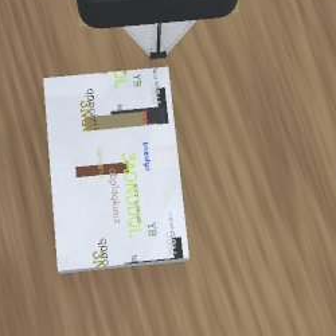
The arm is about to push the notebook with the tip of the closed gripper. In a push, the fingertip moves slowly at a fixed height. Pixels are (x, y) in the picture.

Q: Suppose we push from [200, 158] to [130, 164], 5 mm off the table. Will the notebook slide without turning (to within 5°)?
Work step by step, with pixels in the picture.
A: In the picture, it goes mostly left.
The center of mass is at [114, 168].
The push's line passes through the center of mass.
Pushing left, through the center of mass, slides it with almost no turn.
Answer: Yes.
